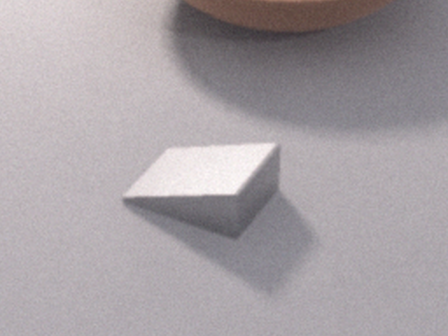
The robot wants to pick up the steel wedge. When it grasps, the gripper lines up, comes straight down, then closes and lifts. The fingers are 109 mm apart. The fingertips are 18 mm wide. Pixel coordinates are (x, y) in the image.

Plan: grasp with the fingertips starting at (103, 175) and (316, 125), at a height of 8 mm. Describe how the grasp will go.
It slips out of the fingers as they lift.
